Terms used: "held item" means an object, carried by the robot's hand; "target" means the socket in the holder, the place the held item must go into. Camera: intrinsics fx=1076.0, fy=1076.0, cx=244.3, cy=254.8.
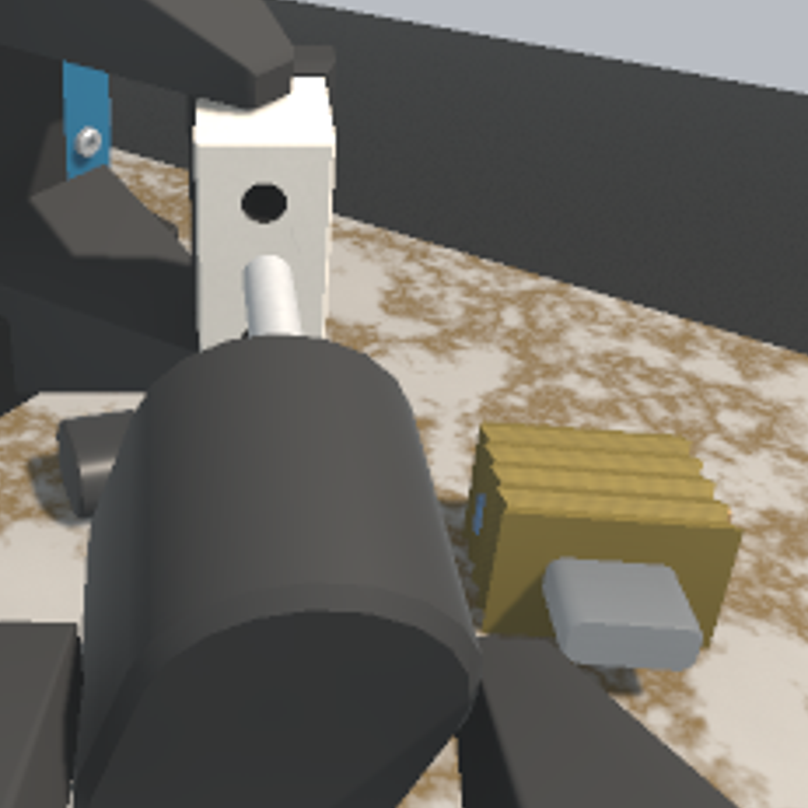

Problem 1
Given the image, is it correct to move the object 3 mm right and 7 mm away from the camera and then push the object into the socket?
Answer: No. Tilt the object's rear end 3.4° left and 3.4° towards the camera, pivoting on its tip. Twist it 18.8° counterclockwise, as seen from its rear end. Then make that move, and slide it straight in.

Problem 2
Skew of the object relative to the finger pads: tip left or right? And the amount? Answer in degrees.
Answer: Left, 6.2°

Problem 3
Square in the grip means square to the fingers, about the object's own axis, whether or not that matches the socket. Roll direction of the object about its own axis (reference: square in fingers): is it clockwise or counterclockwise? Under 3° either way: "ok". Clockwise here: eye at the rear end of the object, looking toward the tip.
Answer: Clockwise

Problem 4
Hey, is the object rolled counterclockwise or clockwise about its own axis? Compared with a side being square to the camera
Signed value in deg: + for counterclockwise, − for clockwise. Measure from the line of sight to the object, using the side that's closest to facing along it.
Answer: -22.8

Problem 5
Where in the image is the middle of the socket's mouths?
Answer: (263, 275)

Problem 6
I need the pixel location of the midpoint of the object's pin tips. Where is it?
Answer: (232, 350)

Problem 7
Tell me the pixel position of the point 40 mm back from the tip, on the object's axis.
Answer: (270, 758)

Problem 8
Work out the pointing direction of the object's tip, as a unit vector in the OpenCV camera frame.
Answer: [-0.07, -0.58, 0.81]

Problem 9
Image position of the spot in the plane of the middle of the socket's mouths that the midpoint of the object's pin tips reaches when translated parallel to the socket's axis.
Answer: (232, 225)

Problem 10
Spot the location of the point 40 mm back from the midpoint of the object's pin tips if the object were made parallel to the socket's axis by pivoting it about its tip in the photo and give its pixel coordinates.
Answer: (232, 738)

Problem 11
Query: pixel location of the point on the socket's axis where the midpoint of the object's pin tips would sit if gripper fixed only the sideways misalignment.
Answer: (268, 405)
